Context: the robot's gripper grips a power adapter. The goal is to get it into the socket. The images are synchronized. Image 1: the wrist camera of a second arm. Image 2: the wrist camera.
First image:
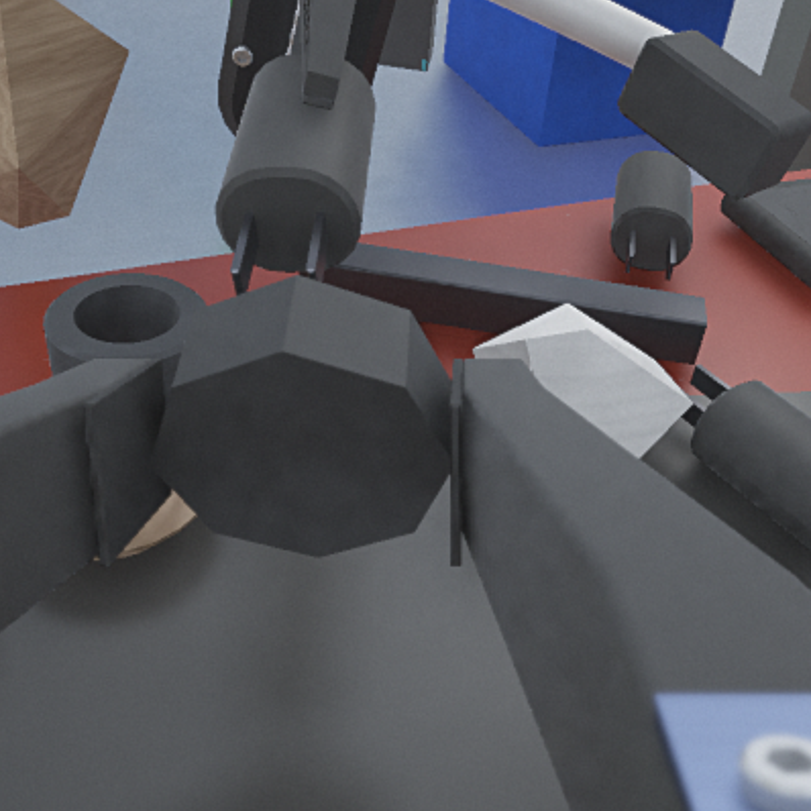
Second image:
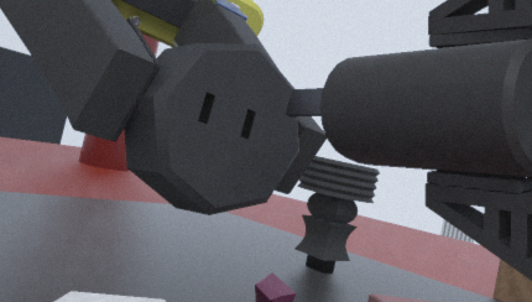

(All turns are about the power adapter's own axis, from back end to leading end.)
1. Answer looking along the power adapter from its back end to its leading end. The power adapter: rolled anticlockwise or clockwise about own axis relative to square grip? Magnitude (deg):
19 degrees clockwise
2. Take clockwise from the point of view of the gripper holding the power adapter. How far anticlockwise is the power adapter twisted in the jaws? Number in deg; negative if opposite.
-19
